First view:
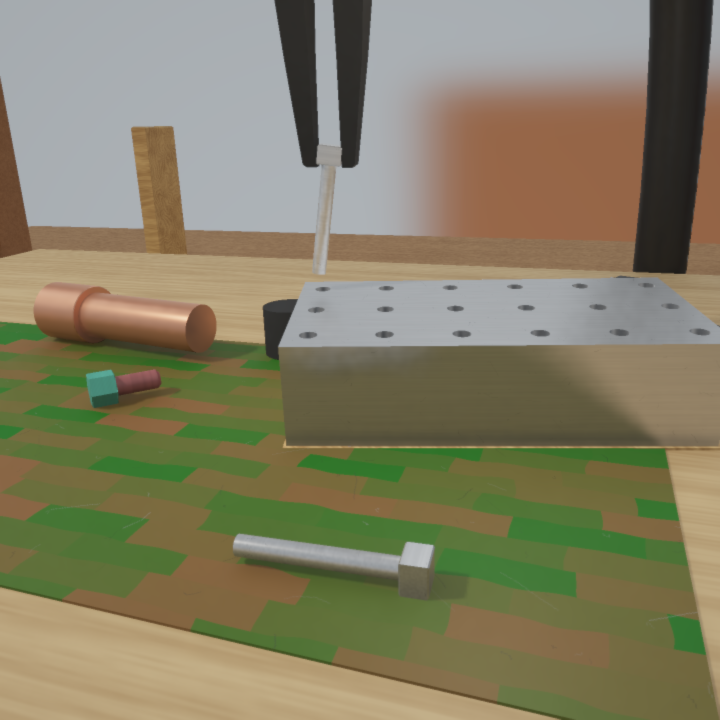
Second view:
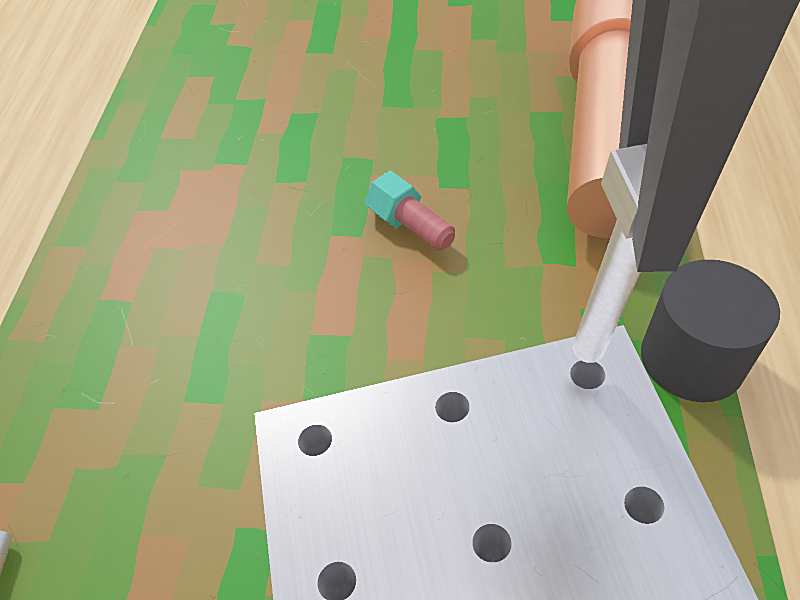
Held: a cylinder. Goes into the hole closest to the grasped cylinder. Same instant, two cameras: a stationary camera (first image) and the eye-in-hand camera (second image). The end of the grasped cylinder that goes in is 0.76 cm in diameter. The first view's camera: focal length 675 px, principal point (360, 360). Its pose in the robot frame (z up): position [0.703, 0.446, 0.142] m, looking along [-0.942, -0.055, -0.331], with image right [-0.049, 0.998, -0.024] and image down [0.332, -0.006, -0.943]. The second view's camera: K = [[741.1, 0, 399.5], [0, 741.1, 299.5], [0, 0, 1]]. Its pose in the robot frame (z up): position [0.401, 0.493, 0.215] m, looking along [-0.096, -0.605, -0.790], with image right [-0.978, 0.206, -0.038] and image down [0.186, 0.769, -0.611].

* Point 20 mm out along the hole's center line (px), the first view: (321, 253)
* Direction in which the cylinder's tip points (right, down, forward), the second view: [0.05, 0.49, 0.87]
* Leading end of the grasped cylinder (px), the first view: (319, 272)
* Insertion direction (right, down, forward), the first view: [0.03, 0.92, 0.40]
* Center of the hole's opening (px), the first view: (323, 289)
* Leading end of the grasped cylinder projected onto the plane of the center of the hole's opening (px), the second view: (585, 368)
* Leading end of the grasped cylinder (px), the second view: (588, 348)
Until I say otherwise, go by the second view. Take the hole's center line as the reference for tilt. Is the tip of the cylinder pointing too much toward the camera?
No
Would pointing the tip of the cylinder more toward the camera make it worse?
No
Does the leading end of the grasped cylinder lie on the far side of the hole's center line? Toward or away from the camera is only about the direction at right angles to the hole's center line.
Yes
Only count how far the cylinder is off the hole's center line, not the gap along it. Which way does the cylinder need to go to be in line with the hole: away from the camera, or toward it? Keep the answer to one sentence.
It needs to go toward the camera.
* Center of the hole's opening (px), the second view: (587, 374)
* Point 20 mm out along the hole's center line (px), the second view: (596, 328)
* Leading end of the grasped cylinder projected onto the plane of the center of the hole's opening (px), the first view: (319, 289)
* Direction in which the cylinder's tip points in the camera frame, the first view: [-0.11, 0.92, 0.37]
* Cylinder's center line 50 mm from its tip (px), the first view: (327, 179)
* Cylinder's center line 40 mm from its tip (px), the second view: (624, 258)
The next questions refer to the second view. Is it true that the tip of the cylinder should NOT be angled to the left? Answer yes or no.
yes
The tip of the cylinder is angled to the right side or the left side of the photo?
It is angled to the left side.
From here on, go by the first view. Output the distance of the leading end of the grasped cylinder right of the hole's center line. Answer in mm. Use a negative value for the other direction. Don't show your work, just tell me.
-1.7
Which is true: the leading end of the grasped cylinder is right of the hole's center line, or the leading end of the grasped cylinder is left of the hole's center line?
Left
